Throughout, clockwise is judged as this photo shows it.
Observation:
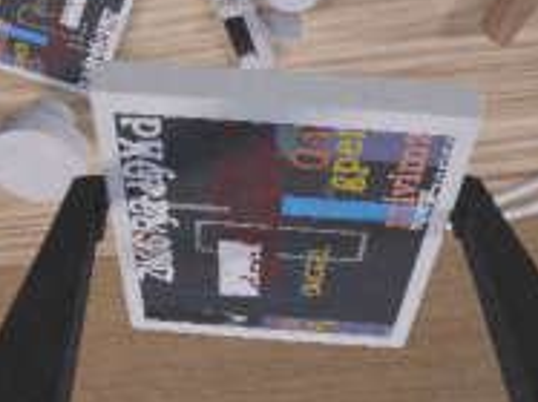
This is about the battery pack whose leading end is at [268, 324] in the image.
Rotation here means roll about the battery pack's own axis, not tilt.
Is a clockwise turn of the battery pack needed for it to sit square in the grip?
No

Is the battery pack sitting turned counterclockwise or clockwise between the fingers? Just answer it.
Clockwise
